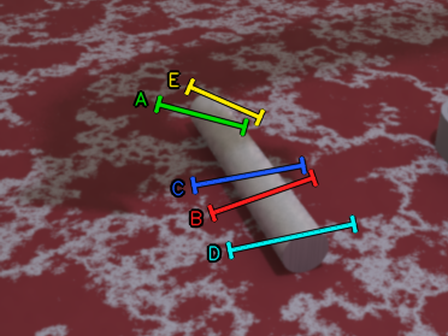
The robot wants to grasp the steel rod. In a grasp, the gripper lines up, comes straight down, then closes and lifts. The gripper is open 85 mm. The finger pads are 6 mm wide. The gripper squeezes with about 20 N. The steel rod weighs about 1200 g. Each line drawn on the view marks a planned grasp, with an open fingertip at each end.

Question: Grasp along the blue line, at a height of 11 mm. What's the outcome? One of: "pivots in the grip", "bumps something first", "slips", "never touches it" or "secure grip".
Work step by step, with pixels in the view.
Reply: Open fingertips: [194, 185] and [303, 165]
Way in: clear.
The fingers overlap it by 20 mm from their tips.
Width at the pads: 30 mm
Once gripped, the pads press on it head-on.
Weight: about 1200 g
Center of mass: [248, 169], 1 mm horizontally from the middle of where it's gripped
The pads can hold that.
Answer: secure grip
